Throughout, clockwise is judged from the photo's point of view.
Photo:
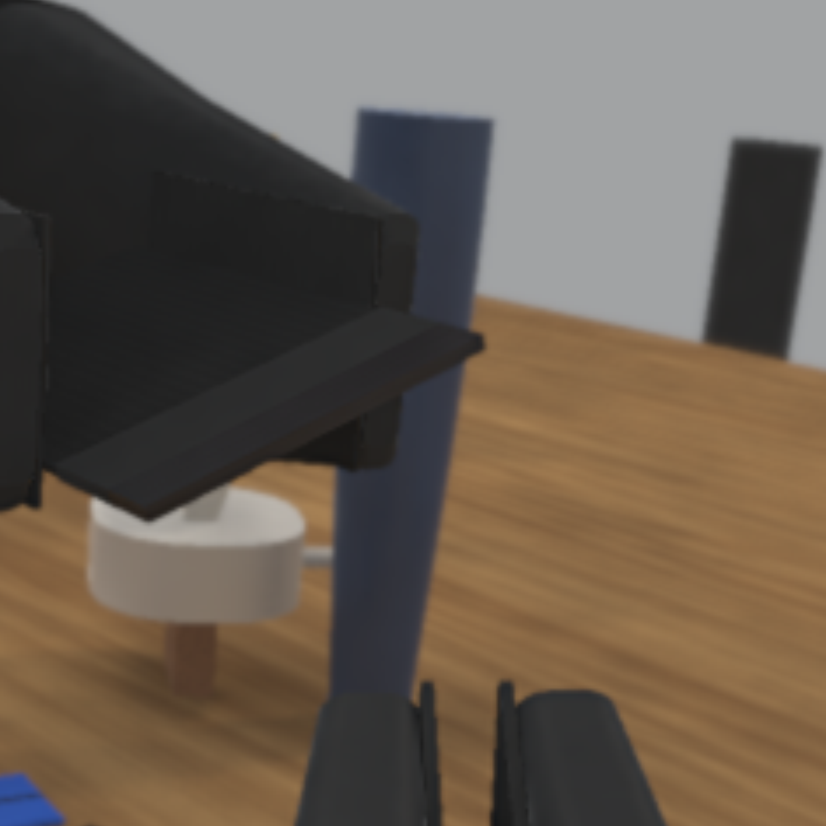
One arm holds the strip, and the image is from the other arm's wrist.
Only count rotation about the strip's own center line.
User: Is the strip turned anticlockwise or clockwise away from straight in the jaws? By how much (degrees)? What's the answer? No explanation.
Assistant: 19 degrees anticlockwise
